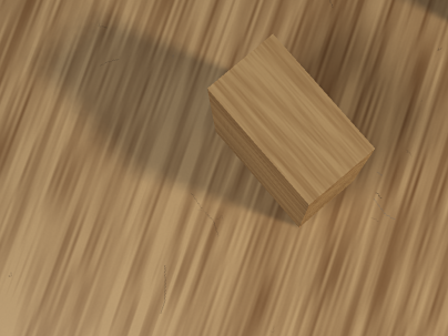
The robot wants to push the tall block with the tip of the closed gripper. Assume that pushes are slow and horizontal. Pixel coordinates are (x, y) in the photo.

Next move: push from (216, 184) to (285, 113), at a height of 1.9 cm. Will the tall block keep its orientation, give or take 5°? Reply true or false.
false
